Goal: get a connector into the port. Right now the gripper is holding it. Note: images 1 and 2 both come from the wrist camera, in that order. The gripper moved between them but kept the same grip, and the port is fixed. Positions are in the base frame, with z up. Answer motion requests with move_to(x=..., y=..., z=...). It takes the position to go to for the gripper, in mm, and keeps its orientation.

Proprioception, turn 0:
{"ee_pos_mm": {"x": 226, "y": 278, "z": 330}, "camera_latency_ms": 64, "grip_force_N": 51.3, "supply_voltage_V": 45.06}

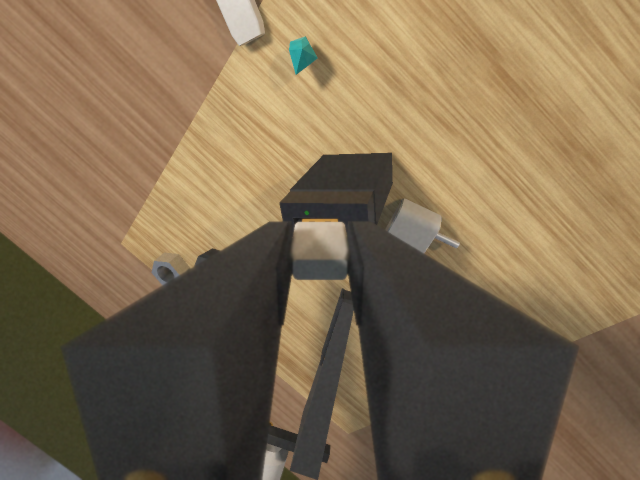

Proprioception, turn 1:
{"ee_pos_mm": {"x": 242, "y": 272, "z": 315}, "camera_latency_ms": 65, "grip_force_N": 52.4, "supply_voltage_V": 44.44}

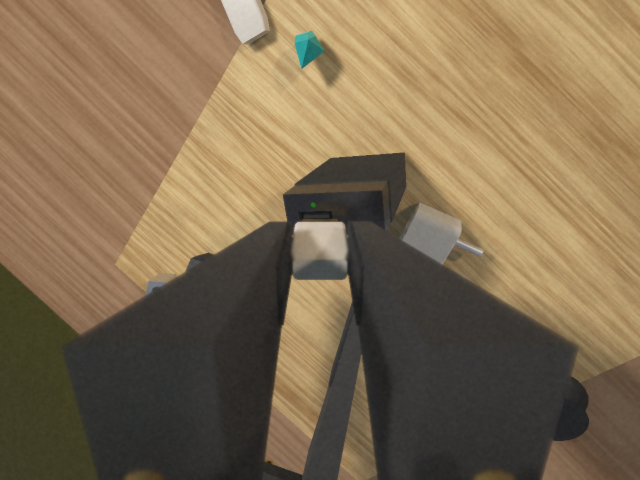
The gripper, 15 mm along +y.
move_to(x=242, y=287, z=315)
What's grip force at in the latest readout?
52.4 N
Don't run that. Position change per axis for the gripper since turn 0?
{"x": 16, "y": -6, "z": -15}
